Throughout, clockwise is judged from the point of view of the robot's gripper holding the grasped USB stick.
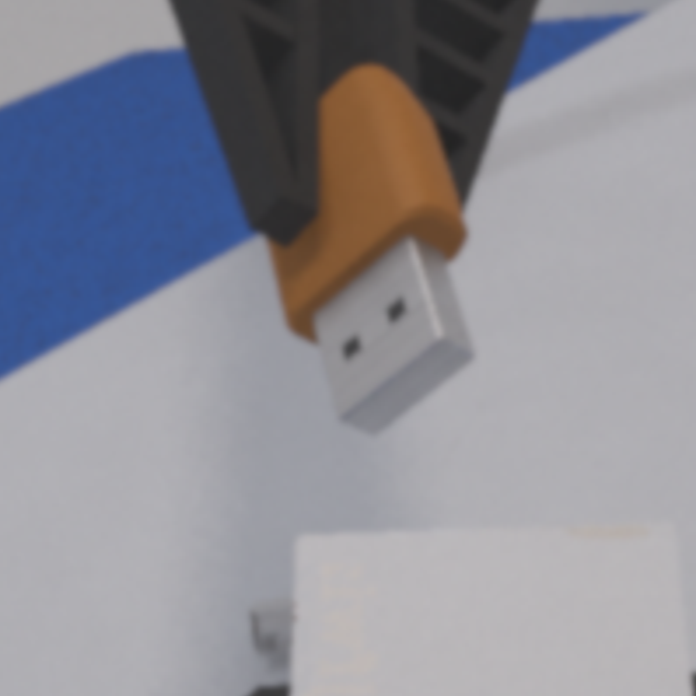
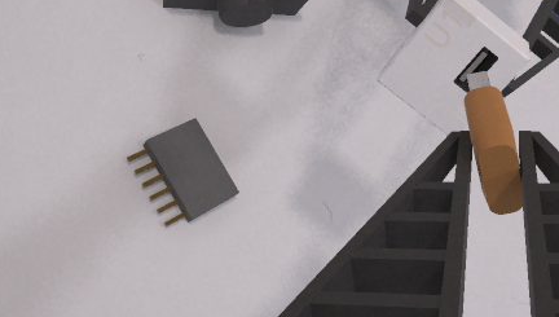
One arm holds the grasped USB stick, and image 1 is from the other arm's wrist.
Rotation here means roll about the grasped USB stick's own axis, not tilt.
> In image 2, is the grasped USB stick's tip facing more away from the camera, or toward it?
away

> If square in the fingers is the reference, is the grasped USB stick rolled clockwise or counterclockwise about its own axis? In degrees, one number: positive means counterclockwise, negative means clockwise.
9
